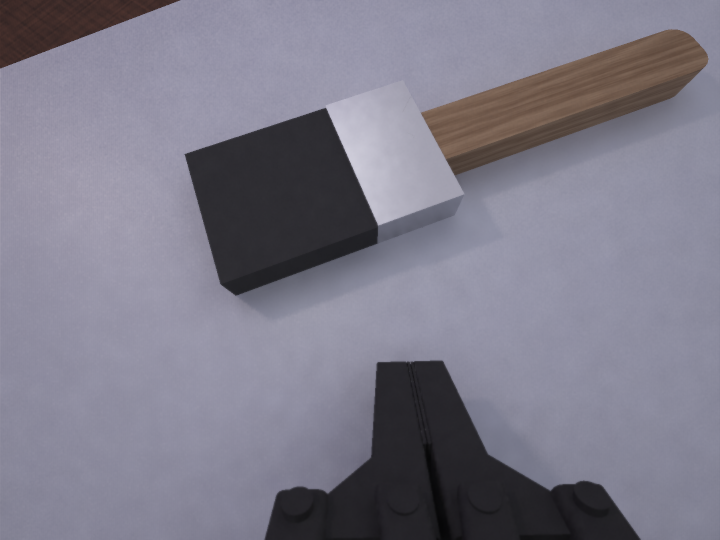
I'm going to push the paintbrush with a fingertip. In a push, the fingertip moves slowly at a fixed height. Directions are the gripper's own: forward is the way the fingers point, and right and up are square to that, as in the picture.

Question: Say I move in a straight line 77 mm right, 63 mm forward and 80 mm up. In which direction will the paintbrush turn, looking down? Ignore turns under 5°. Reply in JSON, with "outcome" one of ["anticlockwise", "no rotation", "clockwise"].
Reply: {"outcome": "anticlockwise"}
